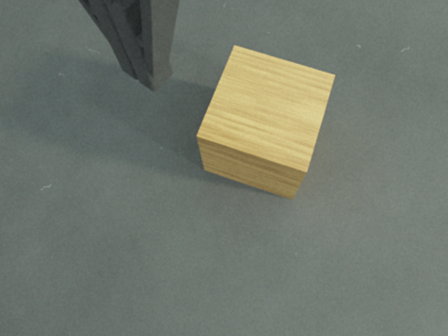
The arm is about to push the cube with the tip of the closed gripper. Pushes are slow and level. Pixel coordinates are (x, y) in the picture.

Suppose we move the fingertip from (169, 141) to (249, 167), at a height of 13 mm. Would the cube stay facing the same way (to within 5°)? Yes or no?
No
